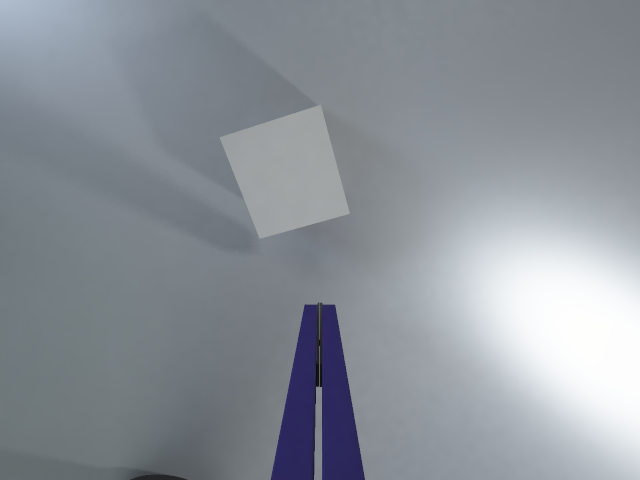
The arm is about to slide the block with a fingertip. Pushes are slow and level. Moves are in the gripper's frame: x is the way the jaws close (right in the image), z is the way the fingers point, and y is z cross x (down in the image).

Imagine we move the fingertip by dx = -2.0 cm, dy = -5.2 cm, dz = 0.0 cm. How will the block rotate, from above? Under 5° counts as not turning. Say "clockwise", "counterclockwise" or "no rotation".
clockwise
